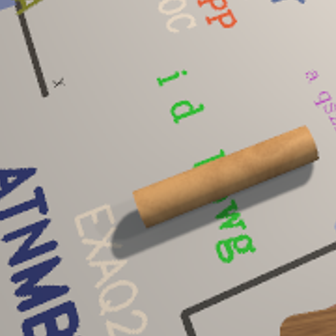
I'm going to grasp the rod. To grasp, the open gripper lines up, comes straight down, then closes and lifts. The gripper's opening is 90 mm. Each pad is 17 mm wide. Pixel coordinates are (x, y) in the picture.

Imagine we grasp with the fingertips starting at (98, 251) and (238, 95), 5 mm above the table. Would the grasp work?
No
